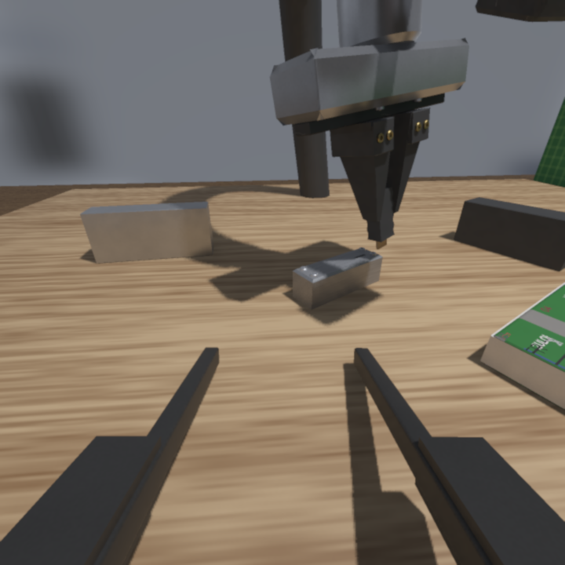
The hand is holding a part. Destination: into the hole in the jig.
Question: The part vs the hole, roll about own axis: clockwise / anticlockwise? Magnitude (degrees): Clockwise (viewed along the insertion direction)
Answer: Can't tell exactly from this view: somewhere between 16.0° clockwise and 16.0° anticlockwise. A closer look or another angle would help.
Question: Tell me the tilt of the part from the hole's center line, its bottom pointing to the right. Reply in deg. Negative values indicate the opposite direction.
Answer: 10.9
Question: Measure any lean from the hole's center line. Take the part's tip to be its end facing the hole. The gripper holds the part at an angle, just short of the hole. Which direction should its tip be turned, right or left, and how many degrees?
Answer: Left, 10.9 degrees
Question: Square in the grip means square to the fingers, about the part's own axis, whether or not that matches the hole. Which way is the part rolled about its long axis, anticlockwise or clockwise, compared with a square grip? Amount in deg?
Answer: Hard to tell from this view: probably between 19.0° clockwise and 13.0° anticlockwise. I'd look again from closer, or from another side.
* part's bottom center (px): (381, 246)
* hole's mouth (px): (360, 256)
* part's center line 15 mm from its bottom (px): (380, 227)
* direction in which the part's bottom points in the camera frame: [0.21, 0.86, 0.46]
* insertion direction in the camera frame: [0.01, 0.88, 0.48]
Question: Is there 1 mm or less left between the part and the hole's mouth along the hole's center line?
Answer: no
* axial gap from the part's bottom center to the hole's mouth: 8 mm
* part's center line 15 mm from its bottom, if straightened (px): (384, 227)
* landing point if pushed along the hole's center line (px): (380, 256)
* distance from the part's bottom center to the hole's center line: 15 mm
